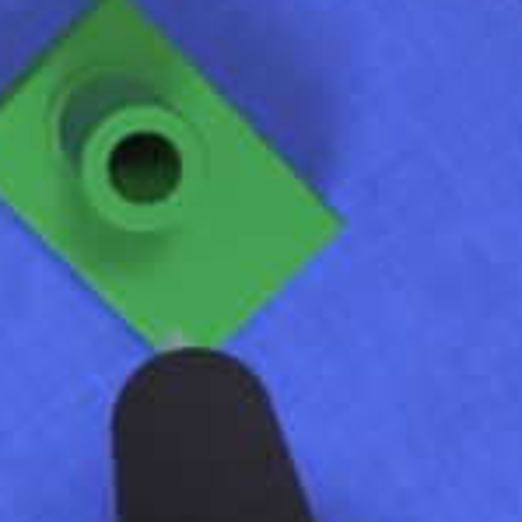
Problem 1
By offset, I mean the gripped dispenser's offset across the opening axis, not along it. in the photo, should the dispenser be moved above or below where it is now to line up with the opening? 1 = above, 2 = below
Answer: 1
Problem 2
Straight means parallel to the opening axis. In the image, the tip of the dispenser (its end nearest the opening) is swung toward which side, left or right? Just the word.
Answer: right
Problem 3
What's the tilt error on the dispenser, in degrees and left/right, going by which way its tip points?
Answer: 5° right
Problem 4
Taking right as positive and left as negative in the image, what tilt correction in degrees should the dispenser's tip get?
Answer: -5°
